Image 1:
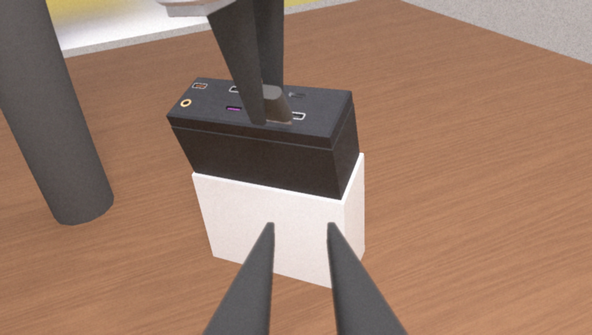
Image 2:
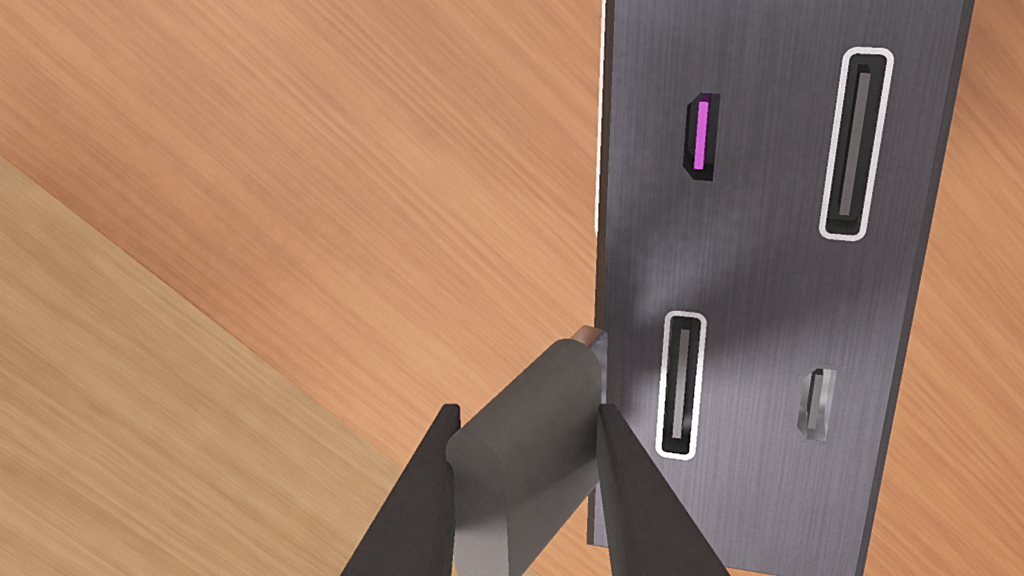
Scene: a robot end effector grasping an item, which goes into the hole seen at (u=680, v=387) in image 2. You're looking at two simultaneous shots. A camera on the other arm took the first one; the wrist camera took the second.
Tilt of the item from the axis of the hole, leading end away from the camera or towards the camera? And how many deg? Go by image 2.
6 degrees towards
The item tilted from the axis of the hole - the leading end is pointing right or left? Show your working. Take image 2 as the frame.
Leading end at [594, 395]
30 mm back along its center line: [504, 491]
If it were straight, that would be at [559, 498]
The difference has a component of 56.5 px left
At about 6.48 px/mm, that's 56.5 / 6.48 = 8.7 mm
Its tail end leans asin(8.7 / 30) = 17° that way, so its leading end points right
Answer: right
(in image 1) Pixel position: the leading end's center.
[275, 119]
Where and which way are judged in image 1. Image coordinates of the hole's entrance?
[285, 114]
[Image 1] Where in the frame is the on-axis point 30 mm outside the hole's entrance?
[277, 83]
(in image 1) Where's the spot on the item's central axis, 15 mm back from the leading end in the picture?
[269, 108]
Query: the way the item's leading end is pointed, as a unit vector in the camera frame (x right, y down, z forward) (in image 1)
[0.24, 0.41, 0.88]
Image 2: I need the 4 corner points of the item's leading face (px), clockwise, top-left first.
[582, 323], [608, 330], [605, 464], [581, 455]
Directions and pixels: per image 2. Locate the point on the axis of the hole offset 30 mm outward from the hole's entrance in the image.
[661, 486]
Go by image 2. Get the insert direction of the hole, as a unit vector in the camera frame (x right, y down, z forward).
[0.25, -0.42, 0.87]
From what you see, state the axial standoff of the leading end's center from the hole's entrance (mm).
7.7
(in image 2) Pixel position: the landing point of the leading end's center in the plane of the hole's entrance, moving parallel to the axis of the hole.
[601, 374]
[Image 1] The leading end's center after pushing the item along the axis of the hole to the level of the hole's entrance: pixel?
[277, 127]
